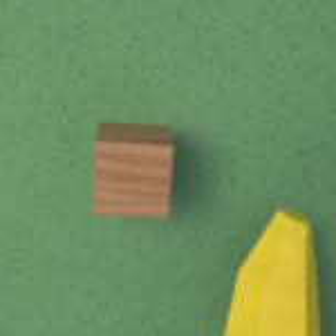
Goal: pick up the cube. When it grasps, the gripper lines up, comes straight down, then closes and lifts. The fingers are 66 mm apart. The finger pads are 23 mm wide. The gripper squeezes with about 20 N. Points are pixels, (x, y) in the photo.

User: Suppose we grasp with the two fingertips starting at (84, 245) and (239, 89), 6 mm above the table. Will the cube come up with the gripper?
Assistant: Yes
